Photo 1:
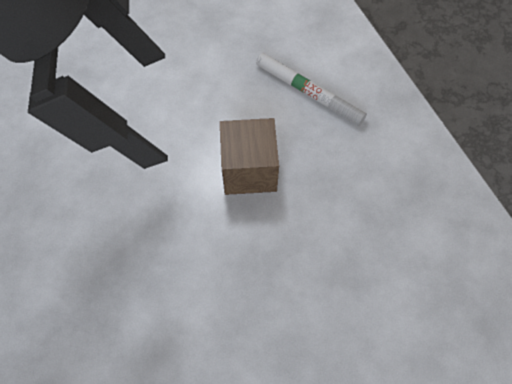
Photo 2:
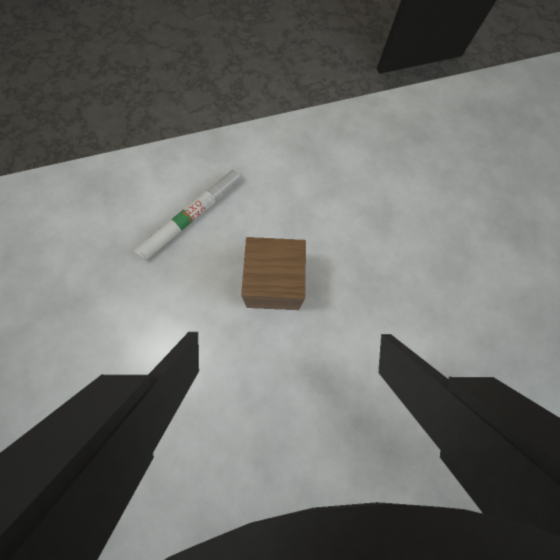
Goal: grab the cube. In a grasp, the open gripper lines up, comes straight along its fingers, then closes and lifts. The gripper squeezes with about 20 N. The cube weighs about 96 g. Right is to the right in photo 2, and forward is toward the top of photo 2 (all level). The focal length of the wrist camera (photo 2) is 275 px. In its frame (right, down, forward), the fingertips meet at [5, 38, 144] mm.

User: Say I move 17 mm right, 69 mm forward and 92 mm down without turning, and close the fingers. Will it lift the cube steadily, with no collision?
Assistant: No.
